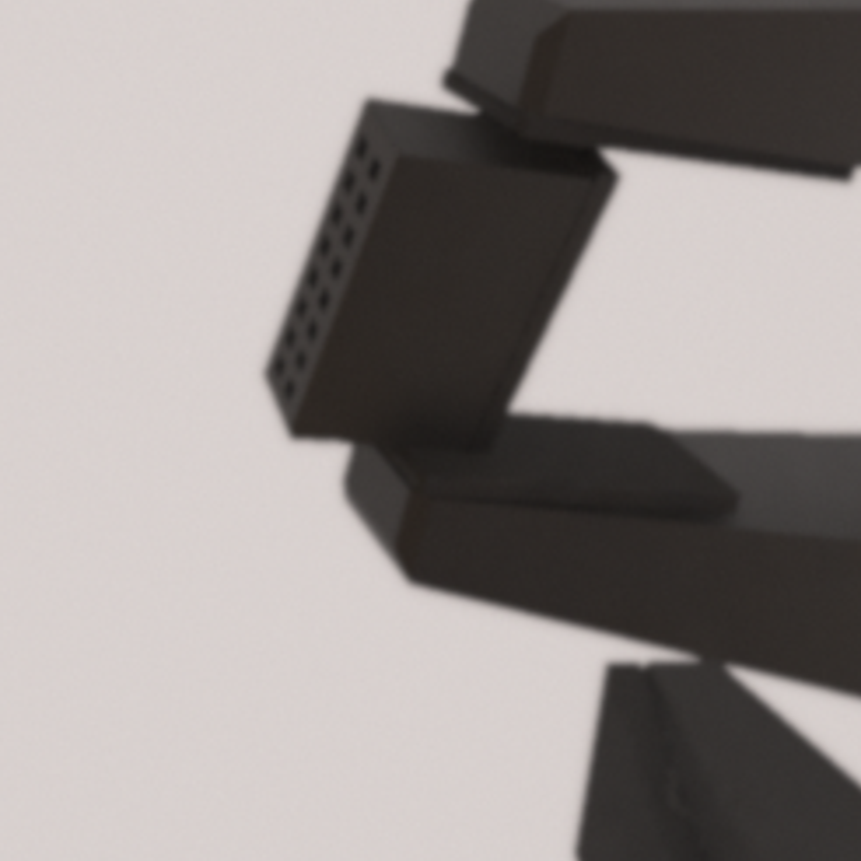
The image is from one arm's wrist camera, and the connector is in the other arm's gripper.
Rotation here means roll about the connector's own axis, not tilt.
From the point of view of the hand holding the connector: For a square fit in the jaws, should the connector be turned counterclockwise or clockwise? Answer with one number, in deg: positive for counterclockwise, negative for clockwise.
-14.2
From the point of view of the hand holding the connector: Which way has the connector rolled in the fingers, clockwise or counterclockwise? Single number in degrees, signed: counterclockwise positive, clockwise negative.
14.2
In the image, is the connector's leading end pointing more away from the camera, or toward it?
Toward
